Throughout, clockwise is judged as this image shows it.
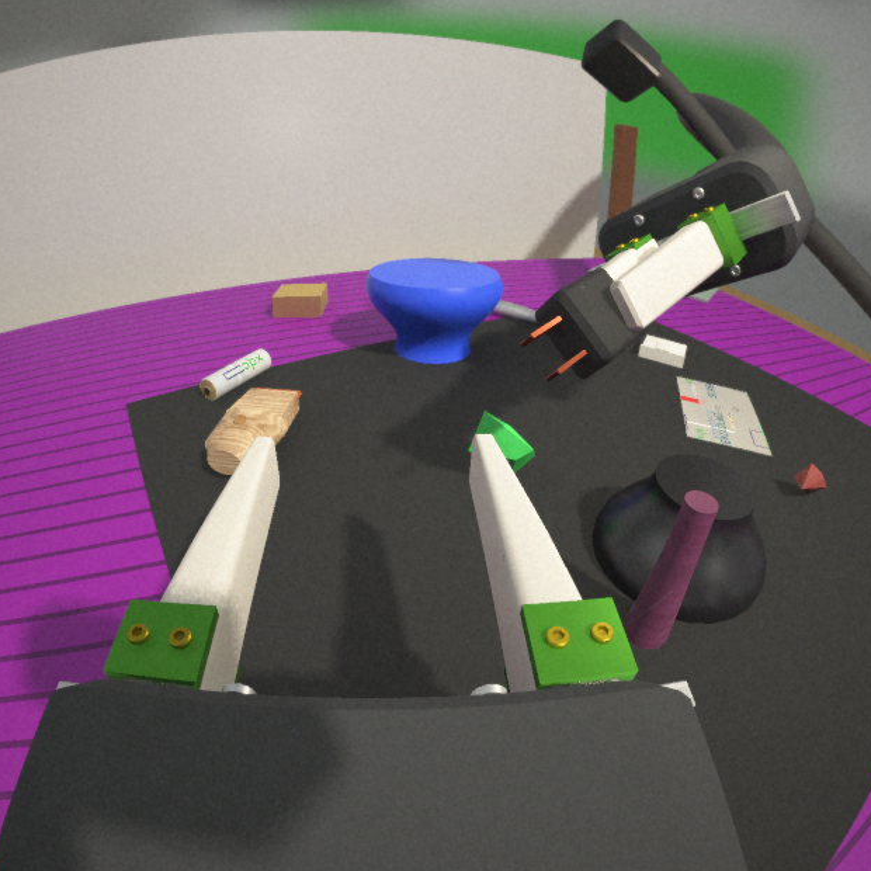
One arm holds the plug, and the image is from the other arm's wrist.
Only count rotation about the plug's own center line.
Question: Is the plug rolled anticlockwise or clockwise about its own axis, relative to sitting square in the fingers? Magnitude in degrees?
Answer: anticlockwise, 16°
